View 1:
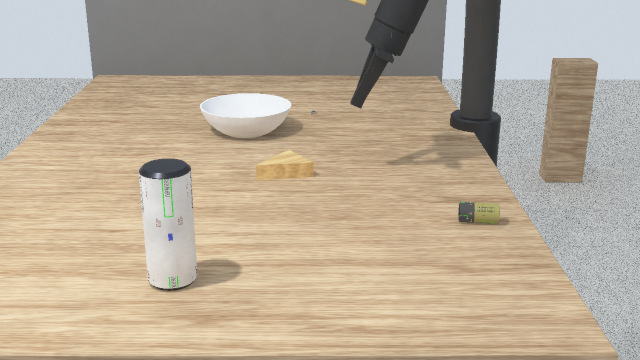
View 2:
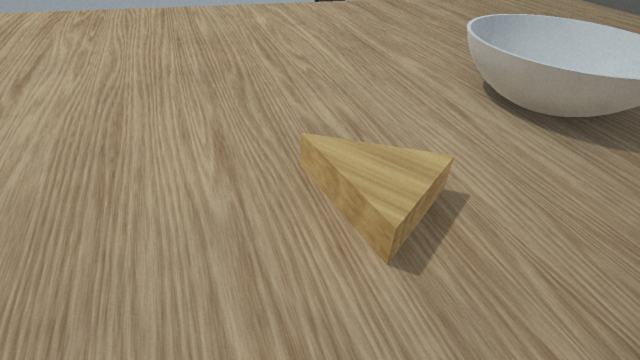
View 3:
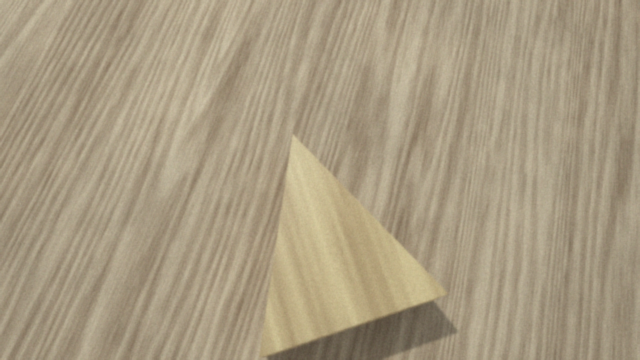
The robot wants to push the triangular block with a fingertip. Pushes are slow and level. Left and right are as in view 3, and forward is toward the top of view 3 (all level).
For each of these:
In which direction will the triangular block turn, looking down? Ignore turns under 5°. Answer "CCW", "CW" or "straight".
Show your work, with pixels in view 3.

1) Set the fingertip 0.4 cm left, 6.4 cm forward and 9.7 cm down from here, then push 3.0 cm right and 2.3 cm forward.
Center of mass: (331, 260)
Path: (219, 341) to (301, 279)
Looking along the push, its line passes 0.1 cm left of the center of mass.
The fingertip meets that side 43° from head-on, so it slides along it, and the force ends up right of the center of mass.
That turns it counterclockwise.
Answer: CCW
